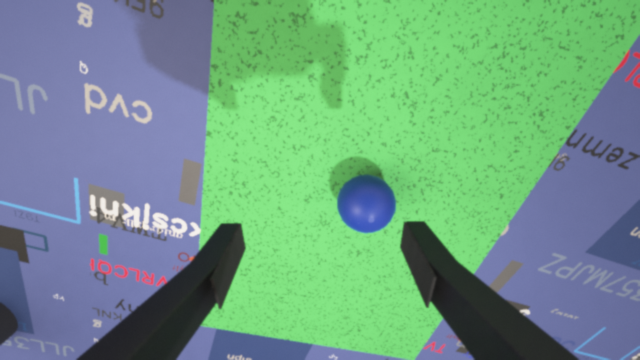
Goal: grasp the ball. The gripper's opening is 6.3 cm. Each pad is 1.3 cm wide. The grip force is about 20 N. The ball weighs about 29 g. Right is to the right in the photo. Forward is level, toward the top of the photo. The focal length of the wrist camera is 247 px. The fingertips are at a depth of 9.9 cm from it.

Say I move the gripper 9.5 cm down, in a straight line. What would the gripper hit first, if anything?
Nothing

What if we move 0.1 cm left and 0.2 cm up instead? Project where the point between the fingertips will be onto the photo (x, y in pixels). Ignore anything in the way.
[319, 238]

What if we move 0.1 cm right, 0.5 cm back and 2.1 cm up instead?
[324, 288]

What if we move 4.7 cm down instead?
[321, 183]

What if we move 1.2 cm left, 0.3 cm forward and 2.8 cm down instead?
[297, 195]

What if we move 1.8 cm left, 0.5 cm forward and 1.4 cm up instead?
[269, 250]

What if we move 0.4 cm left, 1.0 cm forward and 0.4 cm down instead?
[312, 208]

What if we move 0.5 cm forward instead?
[322, 225]

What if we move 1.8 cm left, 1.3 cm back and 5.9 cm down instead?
[293, 193]
